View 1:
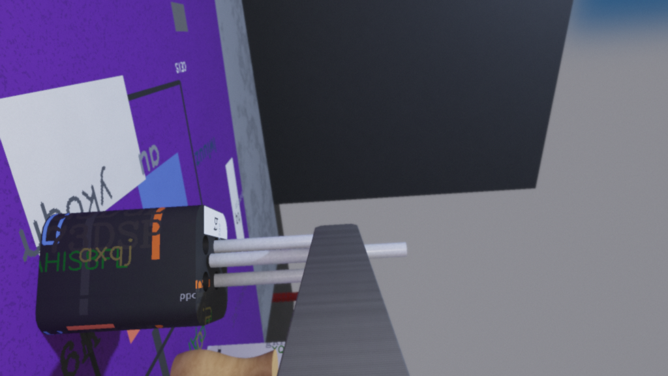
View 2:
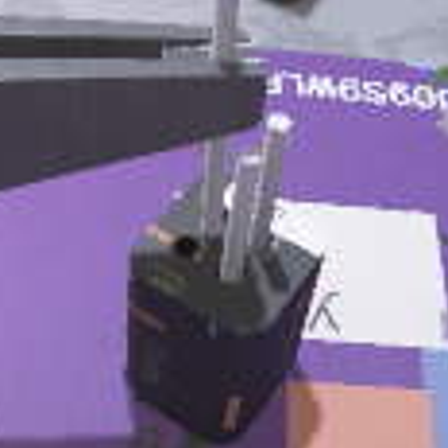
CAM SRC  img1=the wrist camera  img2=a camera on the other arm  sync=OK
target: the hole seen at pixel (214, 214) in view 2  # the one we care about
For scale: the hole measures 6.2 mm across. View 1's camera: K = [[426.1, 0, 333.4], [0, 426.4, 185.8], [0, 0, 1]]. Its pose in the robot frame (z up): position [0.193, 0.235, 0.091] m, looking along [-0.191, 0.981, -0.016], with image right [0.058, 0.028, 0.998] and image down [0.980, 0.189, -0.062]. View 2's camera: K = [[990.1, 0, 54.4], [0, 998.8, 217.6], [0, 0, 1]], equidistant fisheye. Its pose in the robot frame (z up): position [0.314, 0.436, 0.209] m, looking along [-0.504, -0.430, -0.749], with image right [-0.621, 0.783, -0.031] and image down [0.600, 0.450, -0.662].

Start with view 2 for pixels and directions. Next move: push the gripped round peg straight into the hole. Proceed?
No. Tilt the gripped round peg's rear end 2° to the right, pivoting on its leading end. Move the gripped round peg 5 mm away from the viewer. Then guide it straight in.
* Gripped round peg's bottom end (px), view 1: (211, 260)
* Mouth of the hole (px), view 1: (205, 244)
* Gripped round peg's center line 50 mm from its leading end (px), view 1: (367, 251)
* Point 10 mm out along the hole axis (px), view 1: (236, 243)
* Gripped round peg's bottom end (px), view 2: (211, 229)
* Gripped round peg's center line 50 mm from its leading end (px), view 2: (223, 41)
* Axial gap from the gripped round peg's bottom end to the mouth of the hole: 1 mm
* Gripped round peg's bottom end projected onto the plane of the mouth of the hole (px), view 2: (211, 232)
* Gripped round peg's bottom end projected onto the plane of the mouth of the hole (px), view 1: (207, 260)
